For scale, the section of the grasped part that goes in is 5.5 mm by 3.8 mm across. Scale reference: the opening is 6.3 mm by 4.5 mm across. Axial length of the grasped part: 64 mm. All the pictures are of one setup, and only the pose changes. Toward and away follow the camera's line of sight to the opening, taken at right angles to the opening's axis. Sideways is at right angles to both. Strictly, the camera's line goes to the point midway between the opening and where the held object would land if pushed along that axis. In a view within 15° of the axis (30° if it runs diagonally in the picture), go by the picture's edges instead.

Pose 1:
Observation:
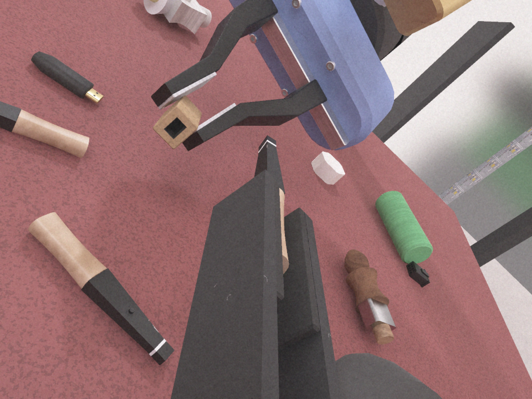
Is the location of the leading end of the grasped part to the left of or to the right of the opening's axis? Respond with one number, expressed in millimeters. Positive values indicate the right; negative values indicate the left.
32.9
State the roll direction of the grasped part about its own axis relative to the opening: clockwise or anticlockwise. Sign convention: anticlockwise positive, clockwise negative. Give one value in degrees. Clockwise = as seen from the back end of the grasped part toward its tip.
17
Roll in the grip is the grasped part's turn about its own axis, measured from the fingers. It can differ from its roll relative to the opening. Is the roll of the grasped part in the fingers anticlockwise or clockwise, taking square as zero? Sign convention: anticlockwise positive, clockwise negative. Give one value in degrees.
17
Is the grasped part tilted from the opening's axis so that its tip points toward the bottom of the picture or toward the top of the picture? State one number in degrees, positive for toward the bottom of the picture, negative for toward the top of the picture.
-9
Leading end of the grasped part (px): (267, 143)
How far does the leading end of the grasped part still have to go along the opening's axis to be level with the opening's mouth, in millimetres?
Hard to tell when looking along the axis: roughly 0 to 11 mm. A look from the side would settle it.

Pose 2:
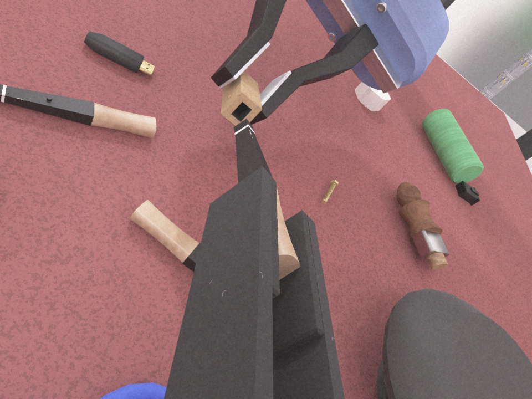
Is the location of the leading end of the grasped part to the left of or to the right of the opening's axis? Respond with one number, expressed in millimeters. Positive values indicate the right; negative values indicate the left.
0.3
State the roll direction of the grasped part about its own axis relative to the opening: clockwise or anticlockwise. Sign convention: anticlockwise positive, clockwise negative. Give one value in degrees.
-14
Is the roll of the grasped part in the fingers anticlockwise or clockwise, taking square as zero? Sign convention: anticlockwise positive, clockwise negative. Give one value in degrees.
-6
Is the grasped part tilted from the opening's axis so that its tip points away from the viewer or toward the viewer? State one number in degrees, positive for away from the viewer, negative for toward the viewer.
-4
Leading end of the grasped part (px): (243, 126)
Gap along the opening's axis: 16.8 mm

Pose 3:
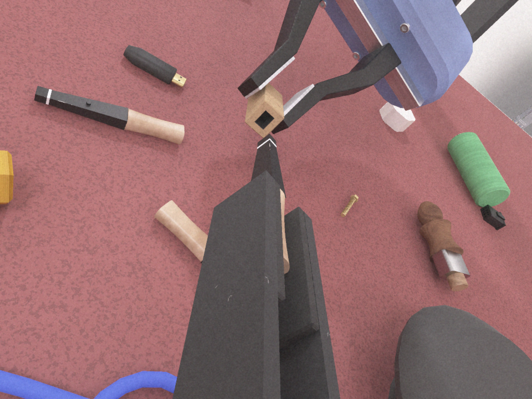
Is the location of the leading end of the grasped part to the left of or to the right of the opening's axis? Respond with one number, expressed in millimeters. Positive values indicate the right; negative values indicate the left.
1.1
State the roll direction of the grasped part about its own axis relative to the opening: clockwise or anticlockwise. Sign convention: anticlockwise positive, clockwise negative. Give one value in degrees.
-8
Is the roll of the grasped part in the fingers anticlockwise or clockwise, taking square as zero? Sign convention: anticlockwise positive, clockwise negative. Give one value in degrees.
0
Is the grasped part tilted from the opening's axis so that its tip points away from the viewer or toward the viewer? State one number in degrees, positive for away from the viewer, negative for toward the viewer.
-1
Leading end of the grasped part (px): (266, 141)
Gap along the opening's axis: 21.7 mm

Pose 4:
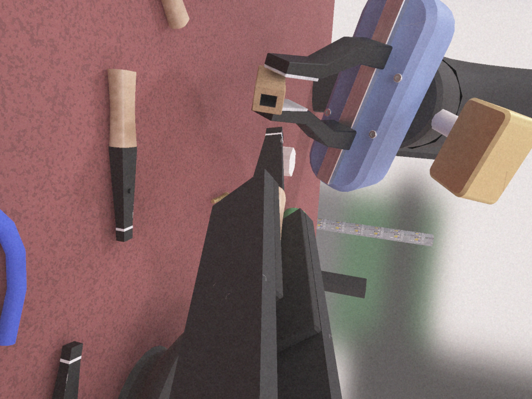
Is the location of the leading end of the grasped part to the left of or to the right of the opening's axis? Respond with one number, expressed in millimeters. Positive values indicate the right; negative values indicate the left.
3.3
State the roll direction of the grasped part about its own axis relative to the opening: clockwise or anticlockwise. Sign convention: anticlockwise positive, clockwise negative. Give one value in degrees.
17
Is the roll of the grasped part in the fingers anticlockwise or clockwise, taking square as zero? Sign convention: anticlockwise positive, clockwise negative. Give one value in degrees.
-31
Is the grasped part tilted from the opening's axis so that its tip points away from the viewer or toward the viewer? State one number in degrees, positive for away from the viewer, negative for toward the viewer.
-3
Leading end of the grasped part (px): (275, 131)
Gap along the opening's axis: 28.5 mm

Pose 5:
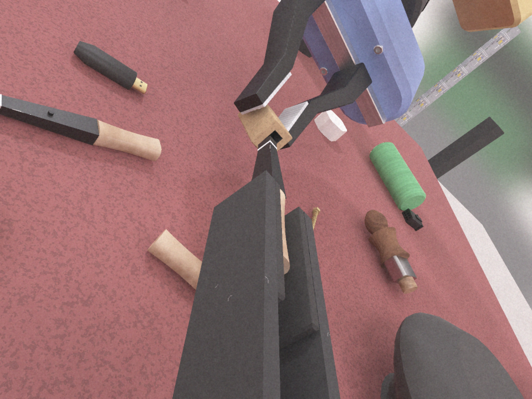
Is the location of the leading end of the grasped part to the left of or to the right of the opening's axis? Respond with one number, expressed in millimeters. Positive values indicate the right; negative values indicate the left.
-2.2
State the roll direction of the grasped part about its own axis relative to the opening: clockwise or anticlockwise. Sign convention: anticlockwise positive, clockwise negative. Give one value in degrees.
0
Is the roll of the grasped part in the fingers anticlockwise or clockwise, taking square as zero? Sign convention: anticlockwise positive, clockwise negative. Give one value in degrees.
0
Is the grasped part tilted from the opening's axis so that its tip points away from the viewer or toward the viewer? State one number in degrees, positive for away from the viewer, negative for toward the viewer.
8
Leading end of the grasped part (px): (267, 143)
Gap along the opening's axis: 7.1 mm

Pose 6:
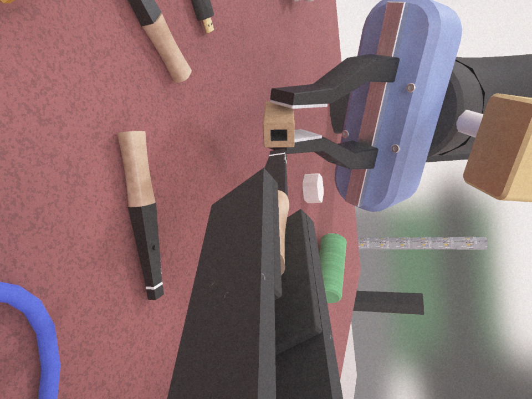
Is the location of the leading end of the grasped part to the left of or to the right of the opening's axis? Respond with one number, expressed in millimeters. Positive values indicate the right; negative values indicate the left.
0.0
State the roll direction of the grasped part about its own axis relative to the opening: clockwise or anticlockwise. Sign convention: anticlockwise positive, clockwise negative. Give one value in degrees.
9
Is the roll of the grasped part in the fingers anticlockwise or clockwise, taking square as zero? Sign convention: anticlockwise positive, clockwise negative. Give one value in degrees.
-28
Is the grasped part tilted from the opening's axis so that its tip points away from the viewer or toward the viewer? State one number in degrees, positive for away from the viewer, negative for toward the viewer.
3
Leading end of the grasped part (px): (278, 154)
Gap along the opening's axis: 18.4 mm

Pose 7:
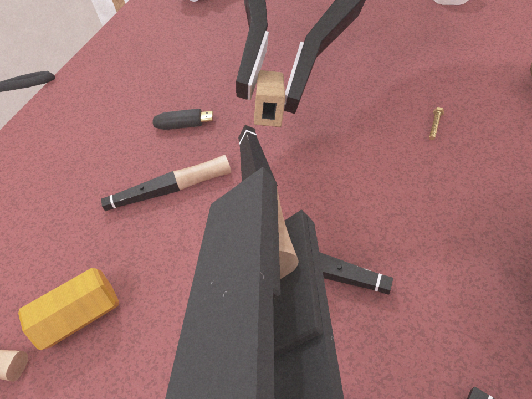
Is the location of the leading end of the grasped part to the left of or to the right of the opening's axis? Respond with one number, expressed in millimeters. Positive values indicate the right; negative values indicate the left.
-7.8
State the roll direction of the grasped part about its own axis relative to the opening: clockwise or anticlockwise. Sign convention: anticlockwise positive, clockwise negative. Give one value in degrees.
-22
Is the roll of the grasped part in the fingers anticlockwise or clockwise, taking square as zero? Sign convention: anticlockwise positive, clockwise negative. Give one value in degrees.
24
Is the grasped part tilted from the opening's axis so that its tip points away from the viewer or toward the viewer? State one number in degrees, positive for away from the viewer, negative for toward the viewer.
-1
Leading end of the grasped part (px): (246, 132)
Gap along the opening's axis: 14.6 mm
